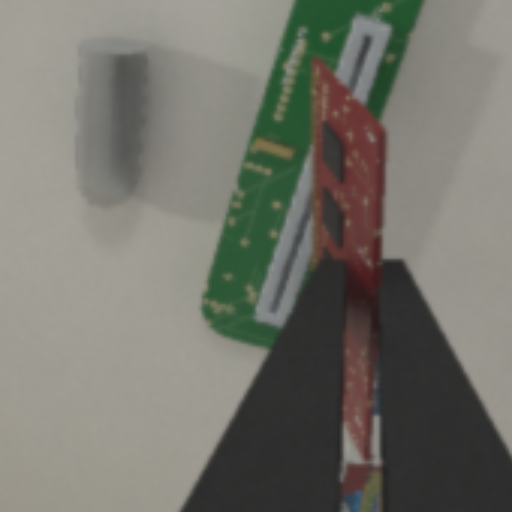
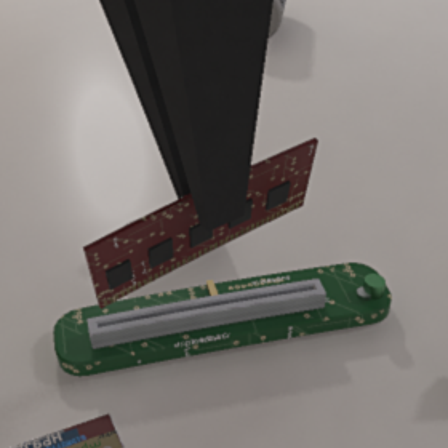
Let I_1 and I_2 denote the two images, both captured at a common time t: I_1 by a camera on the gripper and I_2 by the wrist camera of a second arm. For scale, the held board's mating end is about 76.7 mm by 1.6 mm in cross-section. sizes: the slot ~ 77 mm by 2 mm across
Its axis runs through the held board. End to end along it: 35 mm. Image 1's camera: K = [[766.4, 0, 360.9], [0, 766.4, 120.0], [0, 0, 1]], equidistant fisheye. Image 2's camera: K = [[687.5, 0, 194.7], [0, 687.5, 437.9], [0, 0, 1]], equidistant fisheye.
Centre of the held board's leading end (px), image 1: (315, 226)
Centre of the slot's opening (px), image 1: (317, 186)
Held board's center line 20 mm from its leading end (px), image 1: (346, 279)
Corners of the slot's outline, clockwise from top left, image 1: (363, 41), (371, 43), (277, 312), (270, 309)
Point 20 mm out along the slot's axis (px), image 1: (314, 220)
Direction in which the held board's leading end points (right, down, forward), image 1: [-0.35, -0.40, 0.84]
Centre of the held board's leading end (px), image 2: (204, 252)
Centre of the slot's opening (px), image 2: (207, 304)
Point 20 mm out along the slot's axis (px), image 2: (205, 258)
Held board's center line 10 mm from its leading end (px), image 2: (205, 235)
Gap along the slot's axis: 23 mm
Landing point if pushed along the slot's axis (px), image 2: (207, 304)
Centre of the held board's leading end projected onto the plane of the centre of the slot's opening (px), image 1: (317, 186)
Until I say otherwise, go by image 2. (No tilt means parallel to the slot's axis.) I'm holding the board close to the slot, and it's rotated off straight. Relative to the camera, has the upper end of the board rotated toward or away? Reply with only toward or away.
toward
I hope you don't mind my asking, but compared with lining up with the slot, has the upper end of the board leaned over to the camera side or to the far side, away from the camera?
Camera side
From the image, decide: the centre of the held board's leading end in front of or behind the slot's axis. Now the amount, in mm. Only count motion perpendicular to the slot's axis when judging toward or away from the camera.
0 mm
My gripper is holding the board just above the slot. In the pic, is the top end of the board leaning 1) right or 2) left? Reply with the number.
1
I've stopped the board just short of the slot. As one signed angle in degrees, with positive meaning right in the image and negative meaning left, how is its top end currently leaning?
3°
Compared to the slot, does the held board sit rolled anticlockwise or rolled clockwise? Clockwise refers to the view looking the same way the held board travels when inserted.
Anticlockwise
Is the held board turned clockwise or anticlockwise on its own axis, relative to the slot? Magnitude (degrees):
19° anticlockwise
